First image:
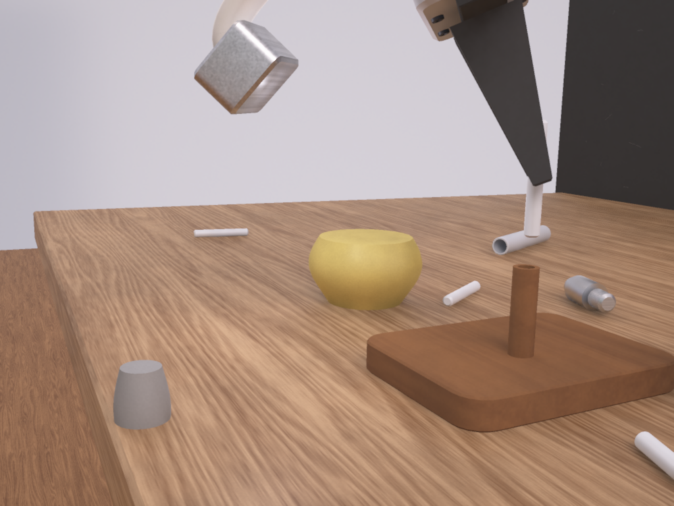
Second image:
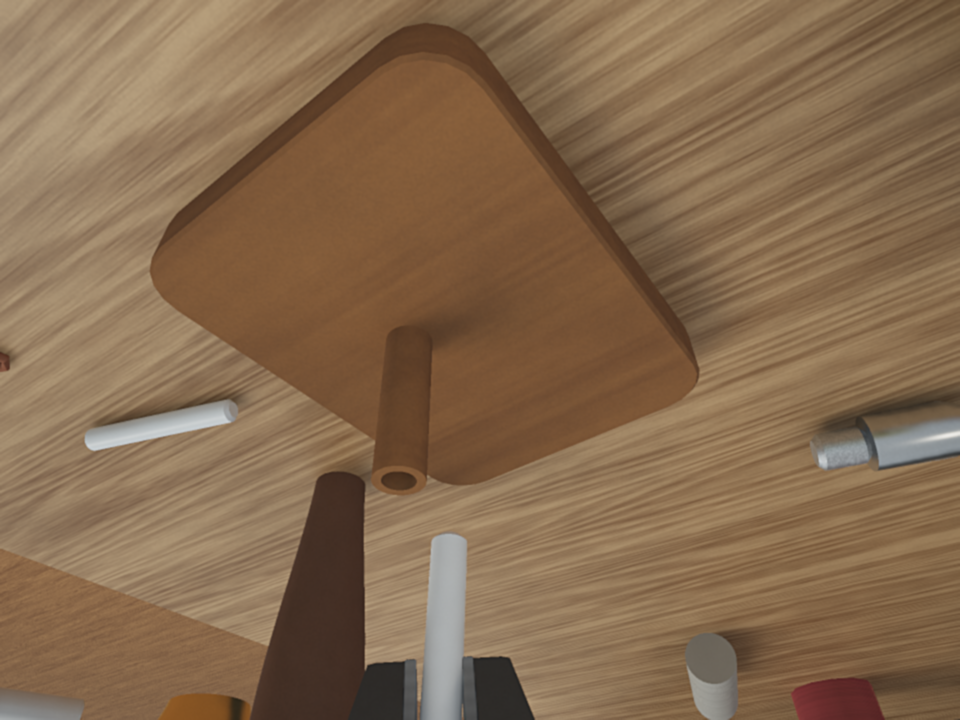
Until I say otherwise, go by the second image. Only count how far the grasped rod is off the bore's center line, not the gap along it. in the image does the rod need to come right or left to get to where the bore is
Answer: left

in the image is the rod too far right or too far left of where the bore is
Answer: too far right

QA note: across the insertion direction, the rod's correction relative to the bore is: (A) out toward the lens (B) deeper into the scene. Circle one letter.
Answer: A

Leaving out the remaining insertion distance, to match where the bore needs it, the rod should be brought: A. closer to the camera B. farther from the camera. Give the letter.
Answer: A

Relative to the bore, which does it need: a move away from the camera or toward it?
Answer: toward

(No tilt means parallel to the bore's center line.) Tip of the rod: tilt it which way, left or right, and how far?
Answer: 1.9° to the left
